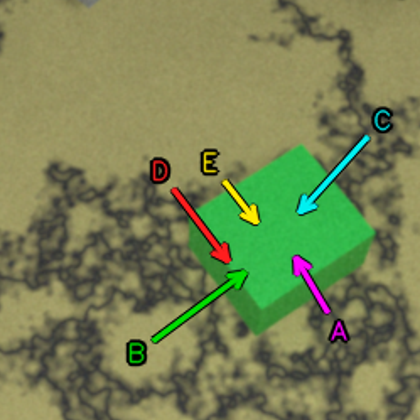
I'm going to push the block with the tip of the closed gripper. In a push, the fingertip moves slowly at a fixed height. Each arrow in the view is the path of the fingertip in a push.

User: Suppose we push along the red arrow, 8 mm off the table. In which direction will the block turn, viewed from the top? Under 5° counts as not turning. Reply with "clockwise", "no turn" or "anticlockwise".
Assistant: anticlockwise
